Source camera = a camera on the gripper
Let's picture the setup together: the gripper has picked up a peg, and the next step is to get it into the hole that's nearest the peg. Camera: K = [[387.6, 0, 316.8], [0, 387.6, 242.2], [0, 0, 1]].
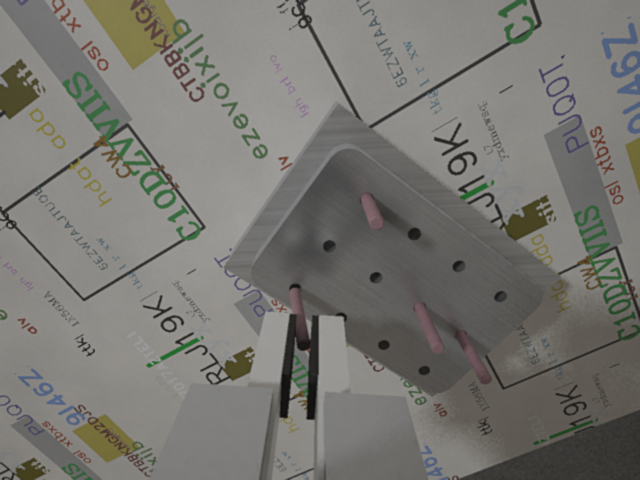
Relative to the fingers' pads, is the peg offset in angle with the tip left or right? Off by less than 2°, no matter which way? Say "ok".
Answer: left
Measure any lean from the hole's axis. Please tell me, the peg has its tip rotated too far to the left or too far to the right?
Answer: Too far to the left.
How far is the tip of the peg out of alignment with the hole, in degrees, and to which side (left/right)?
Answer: 8 degrees, left
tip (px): (294, 292)
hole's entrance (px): (295, 289)
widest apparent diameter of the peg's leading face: 11 px
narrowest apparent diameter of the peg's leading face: 10 px
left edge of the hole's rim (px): (289, 288)
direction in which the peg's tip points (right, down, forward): [-0.14, -0.38, 0.91]
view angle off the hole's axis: 29°
